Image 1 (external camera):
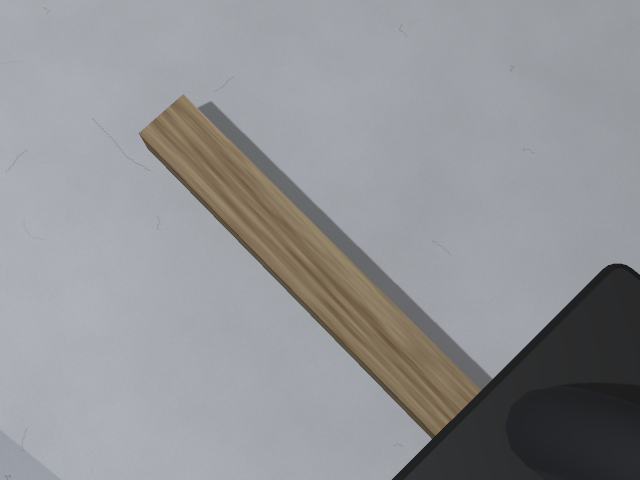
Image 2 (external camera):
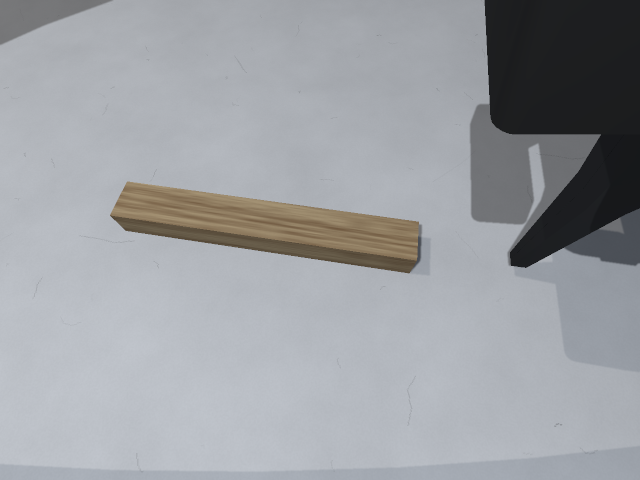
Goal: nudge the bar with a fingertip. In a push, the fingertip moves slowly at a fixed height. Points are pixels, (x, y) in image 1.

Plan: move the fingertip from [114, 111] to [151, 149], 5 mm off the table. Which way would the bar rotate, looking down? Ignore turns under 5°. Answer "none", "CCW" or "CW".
none
